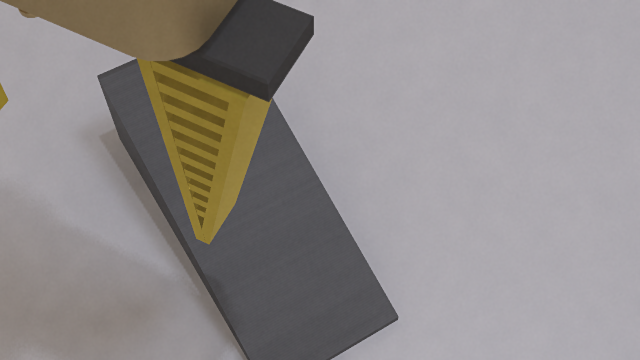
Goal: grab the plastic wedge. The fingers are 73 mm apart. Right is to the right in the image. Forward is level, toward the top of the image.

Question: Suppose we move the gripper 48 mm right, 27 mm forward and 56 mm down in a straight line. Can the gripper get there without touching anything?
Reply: No
